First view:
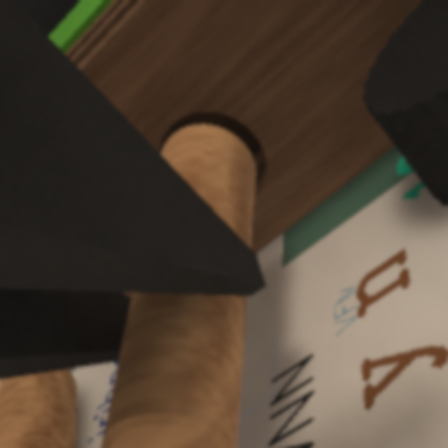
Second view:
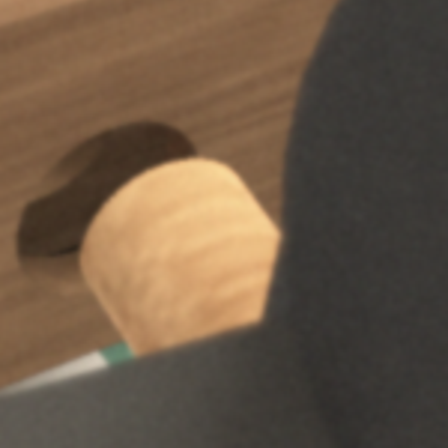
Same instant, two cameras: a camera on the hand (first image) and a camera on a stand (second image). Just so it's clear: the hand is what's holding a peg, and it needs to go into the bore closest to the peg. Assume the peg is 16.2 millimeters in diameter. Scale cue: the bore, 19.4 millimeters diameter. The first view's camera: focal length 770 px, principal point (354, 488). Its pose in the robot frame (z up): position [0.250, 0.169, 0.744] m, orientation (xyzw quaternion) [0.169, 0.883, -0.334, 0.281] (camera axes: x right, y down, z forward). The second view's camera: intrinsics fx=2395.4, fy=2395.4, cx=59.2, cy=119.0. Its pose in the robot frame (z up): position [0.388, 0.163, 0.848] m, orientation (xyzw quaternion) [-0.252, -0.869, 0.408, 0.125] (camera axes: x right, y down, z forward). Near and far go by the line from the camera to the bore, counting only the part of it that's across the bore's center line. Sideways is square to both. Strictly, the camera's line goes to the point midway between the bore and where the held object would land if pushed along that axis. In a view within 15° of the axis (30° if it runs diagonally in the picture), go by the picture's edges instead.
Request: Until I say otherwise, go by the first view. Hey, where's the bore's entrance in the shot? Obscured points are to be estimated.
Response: (213, 166)
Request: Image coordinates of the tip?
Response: (209, 167)
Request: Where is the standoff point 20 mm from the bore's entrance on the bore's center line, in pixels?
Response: (205, 224)
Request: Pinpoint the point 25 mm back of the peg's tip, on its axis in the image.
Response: (196, 258)
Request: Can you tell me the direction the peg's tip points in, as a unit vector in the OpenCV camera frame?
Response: [-0.04, -0.80, 0.60]
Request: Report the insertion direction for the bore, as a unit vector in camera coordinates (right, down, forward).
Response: [-0.06, -0.75, 0.66]
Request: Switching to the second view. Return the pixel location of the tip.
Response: (158, 224)
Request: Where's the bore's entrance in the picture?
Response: (109, 209)
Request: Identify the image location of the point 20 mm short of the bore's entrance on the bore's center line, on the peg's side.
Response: (227, 346)
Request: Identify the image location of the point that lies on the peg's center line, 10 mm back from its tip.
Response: (211, 299)
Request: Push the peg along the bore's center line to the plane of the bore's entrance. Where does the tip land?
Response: (125, 186)
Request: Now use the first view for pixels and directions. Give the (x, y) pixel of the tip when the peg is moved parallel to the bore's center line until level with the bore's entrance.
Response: (211, 152)
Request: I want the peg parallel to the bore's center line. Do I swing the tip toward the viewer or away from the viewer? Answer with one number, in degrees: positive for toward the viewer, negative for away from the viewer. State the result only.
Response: -5
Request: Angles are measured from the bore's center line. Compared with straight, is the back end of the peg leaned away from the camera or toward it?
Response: Away from the camera
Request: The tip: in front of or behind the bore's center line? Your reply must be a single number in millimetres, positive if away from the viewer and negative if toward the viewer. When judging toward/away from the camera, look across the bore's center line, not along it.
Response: -3
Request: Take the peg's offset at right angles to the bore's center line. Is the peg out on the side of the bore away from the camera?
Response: No
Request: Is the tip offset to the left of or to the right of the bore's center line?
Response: left
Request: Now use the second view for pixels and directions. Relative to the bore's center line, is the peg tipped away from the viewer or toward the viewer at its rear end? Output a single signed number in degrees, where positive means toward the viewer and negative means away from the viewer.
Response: 0
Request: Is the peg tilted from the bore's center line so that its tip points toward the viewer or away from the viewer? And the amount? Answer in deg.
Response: 0°
